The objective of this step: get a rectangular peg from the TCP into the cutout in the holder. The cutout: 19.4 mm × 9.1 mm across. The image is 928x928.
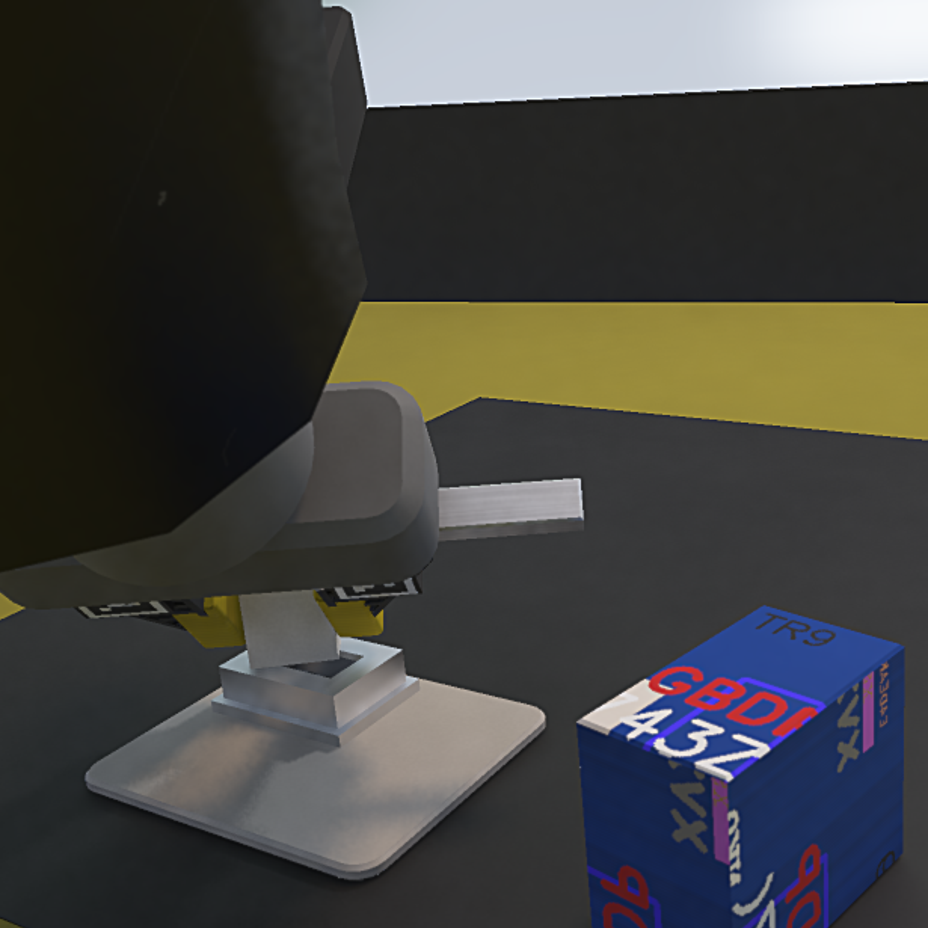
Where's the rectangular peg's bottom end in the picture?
(296, 655)

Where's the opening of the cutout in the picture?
(311, 658)

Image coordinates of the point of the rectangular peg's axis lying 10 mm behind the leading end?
(290, 614)

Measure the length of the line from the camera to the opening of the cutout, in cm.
29.7 cm

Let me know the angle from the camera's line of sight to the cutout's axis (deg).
65

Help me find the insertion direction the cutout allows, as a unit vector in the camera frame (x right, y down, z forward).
[0.06, 0.95, 0.30]

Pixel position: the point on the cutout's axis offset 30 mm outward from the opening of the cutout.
(293, 532)

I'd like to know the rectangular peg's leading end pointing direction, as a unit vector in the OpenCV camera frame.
[0.06, 0.95, 0.30]

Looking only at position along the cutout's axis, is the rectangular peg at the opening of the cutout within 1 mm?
Yes

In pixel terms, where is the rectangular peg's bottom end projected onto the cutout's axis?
(310, 657)

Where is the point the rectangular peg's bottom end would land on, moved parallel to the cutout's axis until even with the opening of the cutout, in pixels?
(296, 656)

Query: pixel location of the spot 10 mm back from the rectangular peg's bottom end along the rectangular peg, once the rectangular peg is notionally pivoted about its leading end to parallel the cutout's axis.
(290, 614)

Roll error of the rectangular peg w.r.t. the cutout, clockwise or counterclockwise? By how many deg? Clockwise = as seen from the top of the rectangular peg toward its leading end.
38° counterclockwise

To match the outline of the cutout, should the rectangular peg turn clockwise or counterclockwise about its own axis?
Clockwise

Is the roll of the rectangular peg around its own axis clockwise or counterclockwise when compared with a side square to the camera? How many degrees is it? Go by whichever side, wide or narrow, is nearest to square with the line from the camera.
9° clockwise

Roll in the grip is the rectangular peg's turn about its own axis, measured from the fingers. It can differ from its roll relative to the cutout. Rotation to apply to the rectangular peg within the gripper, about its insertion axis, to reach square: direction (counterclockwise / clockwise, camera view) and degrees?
clockwise, 5°

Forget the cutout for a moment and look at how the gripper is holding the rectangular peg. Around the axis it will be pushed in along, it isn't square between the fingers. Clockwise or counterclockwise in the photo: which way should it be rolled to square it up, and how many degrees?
clockwise, 5 degrees

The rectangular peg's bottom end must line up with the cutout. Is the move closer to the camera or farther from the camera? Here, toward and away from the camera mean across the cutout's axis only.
Closer

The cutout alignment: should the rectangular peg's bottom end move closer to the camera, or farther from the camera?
Closer

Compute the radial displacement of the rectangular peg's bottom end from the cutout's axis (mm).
3.9
